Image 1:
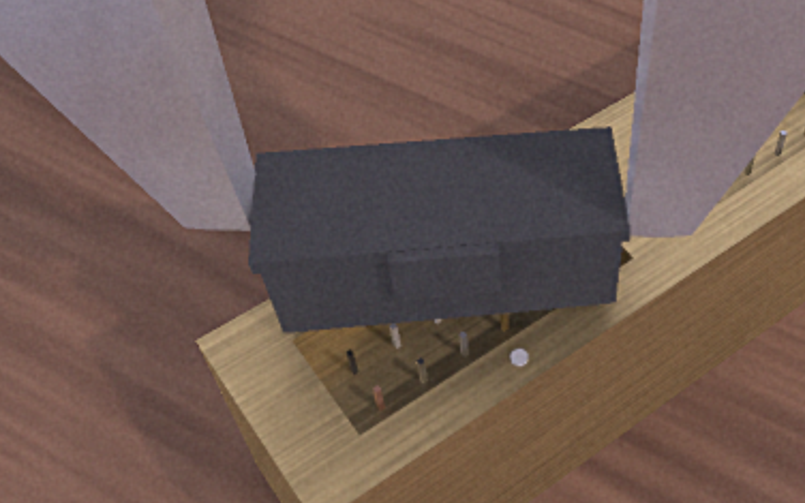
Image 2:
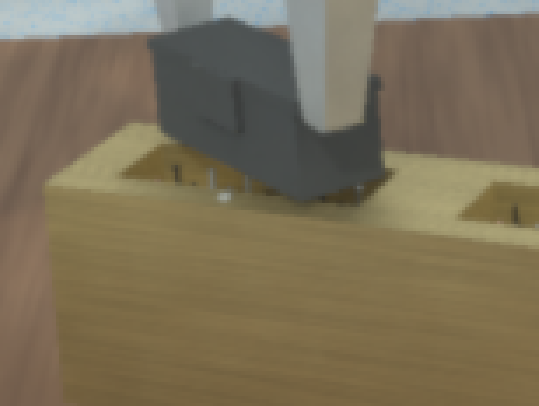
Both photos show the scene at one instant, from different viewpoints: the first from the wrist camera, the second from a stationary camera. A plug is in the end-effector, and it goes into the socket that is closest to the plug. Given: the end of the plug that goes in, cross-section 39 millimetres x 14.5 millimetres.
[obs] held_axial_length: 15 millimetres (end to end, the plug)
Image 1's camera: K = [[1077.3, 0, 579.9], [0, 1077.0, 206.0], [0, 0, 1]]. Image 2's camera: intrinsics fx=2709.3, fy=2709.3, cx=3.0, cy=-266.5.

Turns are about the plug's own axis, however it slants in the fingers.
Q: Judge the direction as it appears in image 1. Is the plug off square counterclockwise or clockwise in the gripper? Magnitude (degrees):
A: 7 degrees counterclockwise
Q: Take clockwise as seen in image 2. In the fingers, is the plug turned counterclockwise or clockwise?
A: Counterclockwise
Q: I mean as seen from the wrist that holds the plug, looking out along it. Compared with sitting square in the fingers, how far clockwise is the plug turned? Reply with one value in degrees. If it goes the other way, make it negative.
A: -7
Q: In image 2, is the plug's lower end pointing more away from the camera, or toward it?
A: Away
